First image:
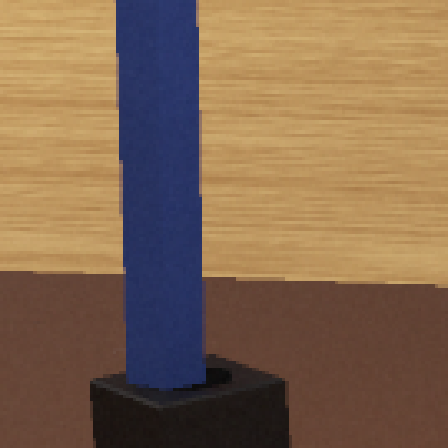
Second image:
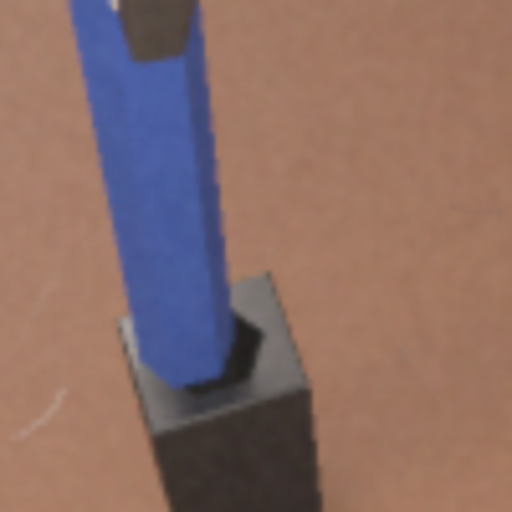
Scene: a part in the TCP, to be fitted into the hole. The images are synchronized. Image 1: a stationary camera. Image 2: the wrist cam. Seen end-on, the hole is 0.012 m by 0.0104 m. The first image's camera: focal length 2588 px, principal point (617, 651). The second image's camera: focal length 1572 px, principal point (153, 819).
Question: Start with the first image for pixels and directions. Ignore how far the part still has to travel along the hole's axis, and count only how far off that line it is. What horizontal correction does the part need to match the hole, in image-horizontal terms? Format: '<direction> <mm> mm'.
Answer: right 2 mm
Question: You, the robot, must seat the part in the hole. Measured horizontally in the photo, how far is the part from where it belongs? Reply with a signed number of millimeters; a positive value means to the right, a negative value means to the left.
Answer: -2 mm
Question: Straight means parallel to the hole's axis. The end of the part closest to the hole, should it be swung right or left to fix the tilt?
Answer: It should be swung right.
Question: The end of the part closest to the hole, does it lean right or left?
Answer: It leans left.
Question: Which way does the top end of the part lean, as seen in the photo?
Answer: Right
